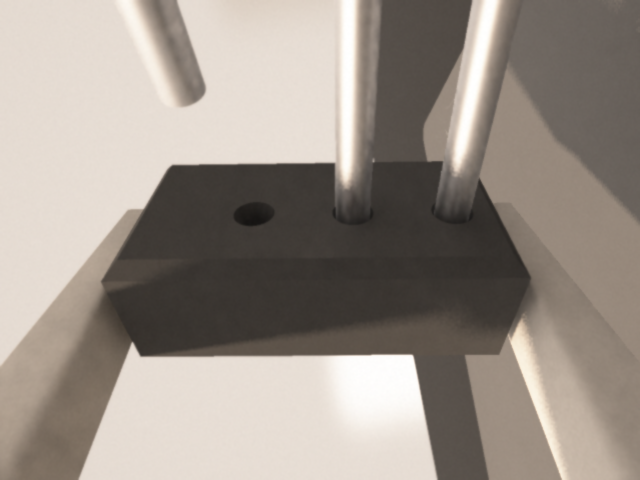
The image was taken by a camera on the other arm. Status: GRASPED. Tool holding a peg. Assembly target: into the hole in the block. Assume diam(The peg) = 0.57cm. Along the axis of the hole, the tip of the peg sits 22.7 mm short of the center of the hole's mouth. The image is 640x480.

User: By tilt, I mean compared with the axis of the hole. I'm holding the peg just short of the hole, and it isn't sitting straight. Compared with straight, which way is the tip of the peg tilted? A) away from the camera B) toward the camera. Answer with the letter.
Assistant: A

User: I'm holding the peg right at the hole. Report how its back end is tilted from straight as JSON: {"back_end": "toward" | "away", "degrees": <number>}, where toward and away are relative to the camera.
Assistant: {"back_end": "toward", "degrees": 19}

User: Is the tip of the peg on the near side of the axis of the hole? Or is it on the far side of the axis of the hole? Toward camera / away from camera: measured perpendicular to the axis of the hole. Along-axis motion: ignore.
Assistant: Near side

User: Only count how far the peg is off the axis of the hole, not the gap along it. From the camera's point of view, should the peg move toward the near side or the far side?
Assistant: Toward the far side.
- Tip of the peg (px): (182, 91)
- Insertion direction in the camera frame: [0.02, 0.76, 0.65]
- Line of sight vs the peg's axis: 53 deg
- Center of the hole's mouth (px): (254, 213)

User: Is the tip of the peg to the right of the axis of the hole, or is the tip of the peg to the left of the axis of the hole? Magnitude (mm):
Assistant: Left, 6 mm

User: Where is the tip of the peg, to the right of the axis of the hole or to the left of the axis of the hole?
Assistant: Left
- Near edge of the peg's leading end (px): (185, 106)

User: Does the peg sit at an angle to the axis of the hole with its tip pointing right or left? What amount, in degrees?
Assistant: Right, 6 deg

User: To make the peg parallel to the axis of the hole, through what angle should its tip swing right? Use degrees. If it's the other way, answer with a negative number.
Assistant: -6
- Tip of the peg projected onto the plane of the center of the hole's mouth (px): (218, 236)
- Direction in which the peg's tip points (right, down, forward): [0.03, 0.51, 0.86]
